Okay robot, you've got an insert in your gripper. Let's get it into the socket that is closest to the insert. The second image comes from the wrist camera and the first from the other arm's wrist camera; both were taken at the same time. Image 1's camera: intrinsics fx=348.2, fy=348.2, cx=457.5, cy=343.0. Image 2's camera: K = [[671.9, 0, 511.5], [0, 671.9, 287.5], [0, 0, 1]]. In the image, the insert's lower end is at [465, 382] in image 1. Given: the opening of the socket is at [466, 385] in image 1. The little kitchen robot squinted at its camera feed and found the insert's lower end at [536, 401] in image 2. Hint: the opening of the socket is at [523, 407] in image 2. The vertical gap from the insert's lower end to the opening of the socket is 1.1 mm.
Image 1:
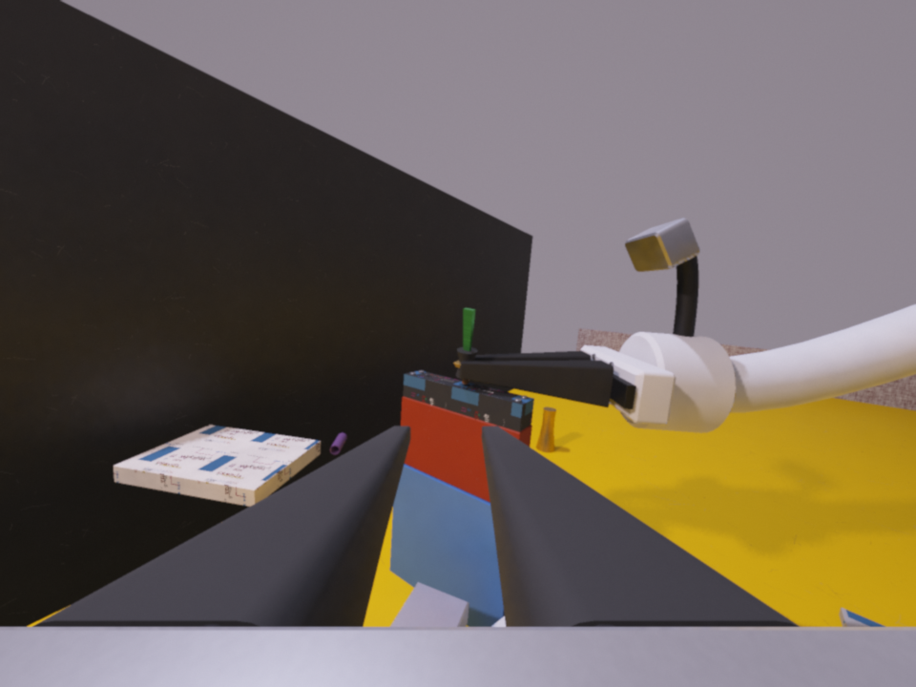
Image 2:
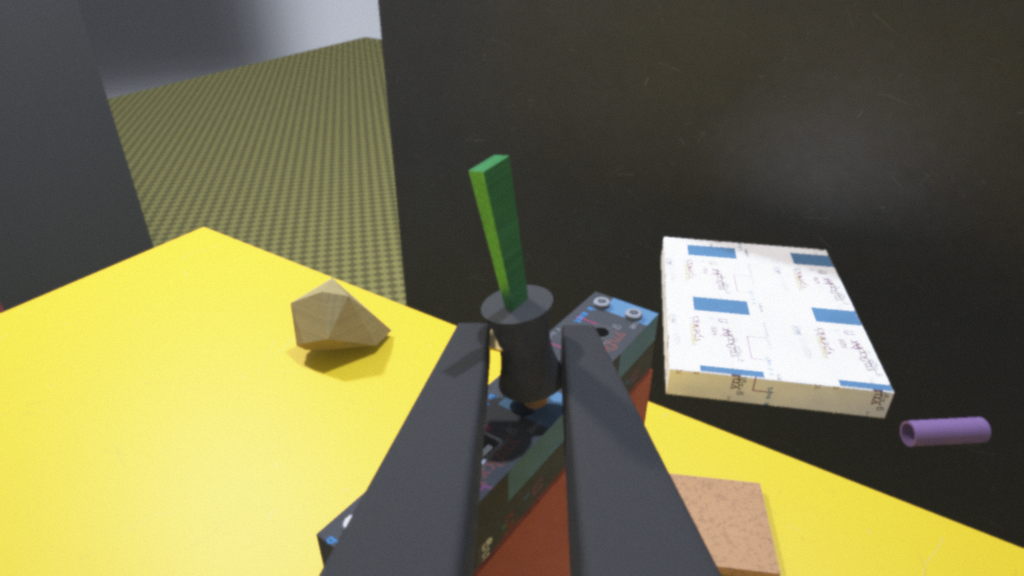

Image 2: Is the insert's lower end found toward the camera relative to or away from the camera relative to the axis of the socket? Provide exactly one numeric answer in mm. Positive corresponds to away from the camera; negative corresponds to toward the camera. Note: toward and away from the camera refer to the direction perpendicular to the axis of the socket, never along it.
1
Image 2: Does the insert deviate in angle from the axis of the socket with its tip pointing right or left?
Right
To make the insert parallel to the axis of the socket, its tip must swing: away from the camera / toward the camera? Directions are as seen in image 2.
Away
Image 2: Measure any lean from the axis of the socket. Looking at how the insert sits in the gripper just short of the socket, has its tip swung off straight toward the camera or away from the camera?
Its tip has swung 2° toward the camera.
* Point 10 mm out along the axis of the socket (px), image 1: [467, 372]
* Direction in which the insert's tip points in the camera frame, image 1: [-0.04, 0.95, 0.32]
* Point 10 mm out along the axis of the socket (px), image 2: [523, 373]
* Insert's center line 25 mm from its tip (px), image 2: [518, 312]
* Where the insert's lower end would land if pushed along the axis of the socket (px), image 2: [536, 404]
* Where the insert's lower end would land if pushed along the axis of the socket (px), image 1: [465, 384]
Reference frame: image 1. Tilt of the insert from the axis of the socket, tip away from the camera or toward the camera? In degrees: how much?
10° away
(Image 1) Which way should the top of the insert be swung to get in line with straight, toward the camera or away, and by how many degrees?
Away from the camera, 10°
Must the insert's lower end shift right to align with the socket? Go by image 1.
Yes
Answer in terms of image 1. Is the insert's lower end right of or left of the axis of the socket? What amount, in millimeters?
1 mm left
